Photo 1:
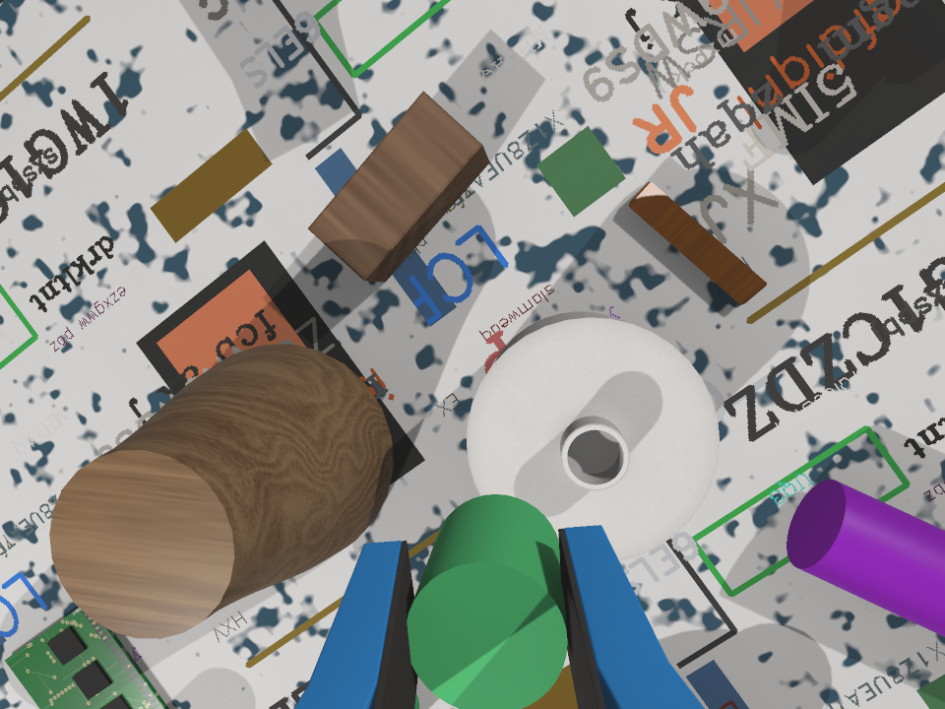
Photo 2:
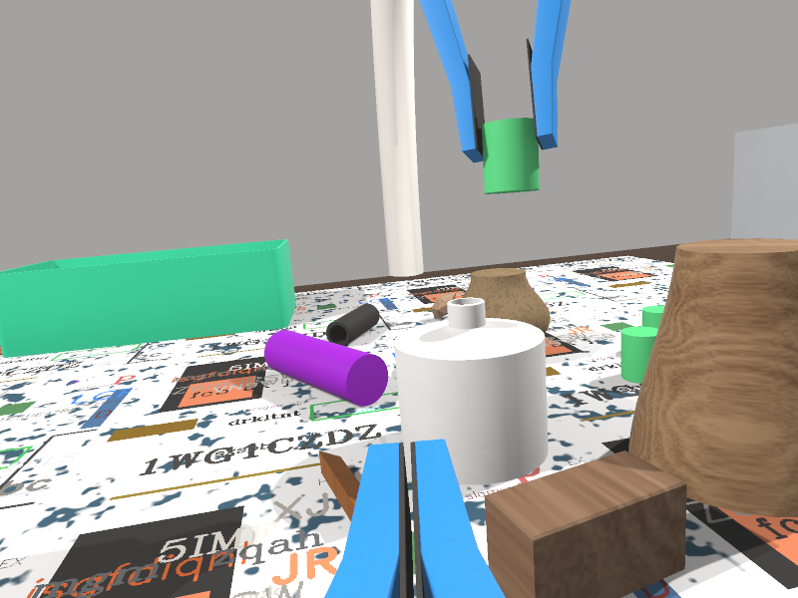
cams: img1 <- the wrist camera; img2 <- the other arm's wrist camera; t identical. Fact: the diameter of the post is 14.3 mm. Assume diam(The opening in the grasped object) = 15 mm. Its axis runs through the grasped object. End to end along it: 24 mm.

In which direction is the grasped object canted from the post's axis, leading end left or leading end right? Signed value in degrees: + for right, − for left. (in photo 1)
0
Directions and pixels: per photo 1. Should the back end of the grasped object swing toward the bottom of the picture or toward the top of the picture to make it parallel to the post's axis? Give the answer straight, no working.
up
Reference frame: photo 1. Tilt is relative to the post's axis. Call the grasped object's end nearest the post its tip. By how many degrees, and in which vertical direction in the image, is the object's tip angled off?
2° up
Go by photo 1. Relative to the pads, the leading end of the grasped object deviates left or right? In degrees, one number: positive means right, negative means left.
5
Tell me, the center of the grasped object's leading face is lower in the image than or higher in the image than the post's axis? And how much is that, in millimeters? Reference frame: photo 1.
5.9 mm lower
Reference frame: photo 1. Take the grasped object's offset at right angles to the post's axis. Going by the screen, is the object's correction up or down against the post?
The correction is up on the screen.
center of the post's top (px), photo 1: x=595, y=457
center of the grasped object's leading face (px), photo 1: x=497, y=554
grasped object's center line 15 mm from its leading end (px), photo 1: x=490, y=602
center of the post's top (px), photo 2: x=465, y=301
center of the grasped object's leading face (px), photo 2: x=511, y=192
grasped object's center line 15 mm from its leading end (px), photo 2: x=510, y=149
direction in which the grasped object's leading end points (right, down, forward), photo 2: [0.07, 0.99, 0.15]
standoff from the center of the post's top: 39.5 mm
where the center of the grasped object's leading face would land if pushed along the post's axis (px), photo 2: x=516, y=298
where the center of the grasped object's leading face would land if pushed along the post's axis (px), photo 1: x=509, y=482
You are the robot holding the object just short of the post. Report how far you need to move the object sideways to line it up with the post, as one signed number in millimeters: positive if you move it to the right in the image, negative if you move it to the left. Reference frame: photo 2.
-18.8 mm
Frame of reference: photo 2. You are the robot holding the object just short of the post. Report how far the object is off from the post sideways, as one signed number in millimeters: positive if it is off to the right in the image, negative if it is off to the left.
+18.8 mm
